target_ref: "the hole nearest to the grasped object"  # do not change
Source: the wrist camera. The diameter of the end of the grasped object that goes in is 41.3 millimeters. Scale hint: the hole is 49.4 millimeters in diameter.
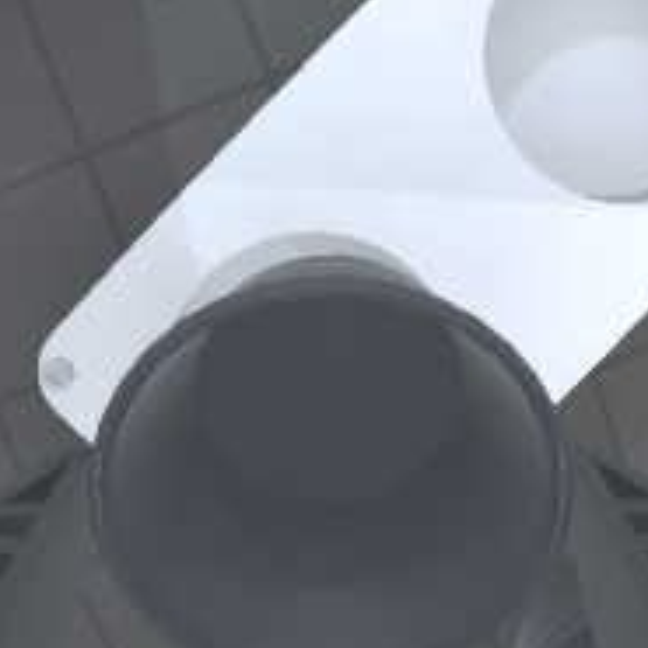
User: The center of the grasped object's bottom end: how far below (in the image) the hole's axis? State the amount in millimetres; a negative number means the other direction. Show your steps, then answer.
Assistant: Leading end at (329, 387), hole at (312, 378)
Gap along the axis ≈ 22.0 mm
Pushed straight in, it lands at (326, 353)
Its miss has a component of 24.4 px up in the image
Scale that way ≈ 5.81 px/mm
Offset = 24.4 / 5.81 = 4.2 mm
Answer: -4.2
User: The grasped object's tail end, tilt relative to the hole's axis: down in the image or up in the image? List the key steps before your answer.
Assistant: Leading end at (329, 387)
30 mm back along its center line: (330, 493)
If it were straight, that would be at (336, 449)
The difference has a component of 44.9 px down in the image
At about 7.72 px/mm, that's 44.9 / 7.72 = 5.8 mm
Its tail end leans asin(5.8 / 30) = 11° that way, so its leading end points up in the image
Answer: down
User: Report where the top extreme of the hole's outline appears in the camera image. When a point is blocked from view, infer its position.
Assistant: (312, 231)
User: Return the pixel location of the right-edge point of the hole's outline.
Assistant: (458, 377)
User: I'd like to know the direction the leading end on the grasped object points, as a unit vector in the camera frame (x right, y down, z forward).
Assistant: [0.00, -0.36, 0.93]
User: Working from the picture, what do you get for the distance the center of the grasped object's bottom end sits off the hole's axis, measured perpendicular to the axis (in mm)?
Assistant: 4.8 mm
